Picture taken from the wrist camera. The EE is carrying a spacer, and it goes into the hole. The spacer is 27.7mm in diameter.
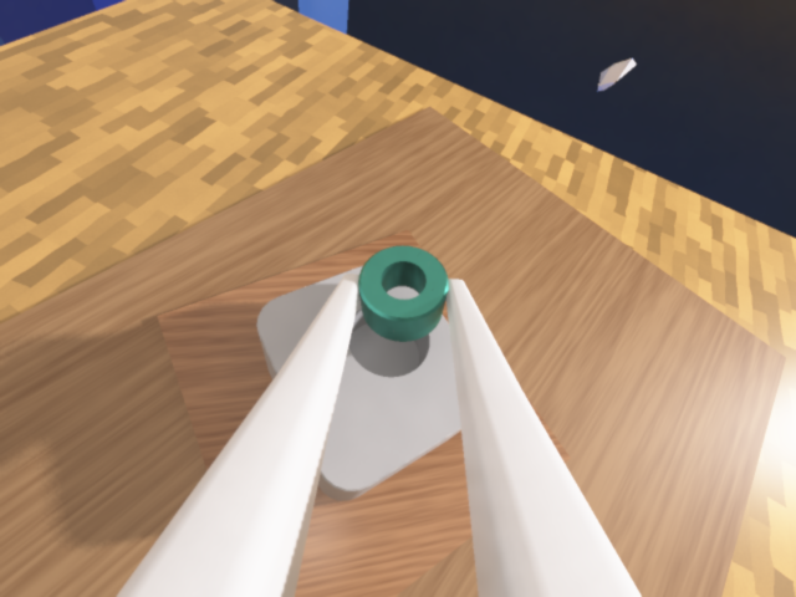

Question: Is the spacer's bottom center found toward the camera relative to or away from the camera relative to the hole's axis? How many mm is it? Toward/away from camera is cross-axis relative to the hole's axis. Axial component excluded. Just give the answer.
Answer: 8.6 mm away

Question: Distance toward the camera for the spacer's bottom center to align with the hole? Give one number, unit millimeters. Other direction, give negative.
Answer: 8.6

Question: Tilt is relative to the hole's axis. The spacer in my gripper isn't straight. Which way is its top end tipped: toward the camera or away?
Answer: Toward the camera.

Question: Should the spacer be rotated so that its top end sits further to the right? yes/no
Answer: yes

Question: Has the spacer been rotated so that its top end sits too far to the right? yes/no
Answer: no

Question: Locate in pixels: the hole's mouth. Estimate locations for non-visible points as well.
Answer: x=389, y=336

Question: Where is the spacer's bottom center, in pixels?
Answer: x=402, y=304

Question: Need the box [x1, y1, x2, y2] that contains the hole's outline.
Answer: [347, 300, 429, 377]

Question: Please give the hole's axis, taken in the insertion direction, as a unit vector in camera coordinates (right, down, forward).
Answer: [-0.18, 0.54, 0.82]

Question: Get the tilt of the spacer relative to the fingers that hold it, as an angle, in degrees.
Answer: 62

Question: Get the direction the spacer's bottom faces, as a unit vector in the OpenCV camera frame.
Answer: [-0.02, 0.54, 0.84]

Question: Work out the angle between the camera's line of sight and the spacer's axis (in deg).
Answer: 30

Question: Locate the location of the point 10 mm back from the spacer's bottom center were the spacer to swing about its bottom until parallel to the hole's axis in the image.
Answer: x=408, y=288

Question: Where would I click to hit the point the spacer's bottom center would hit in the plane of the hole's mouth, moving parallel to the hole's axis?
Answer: x=397, y=316
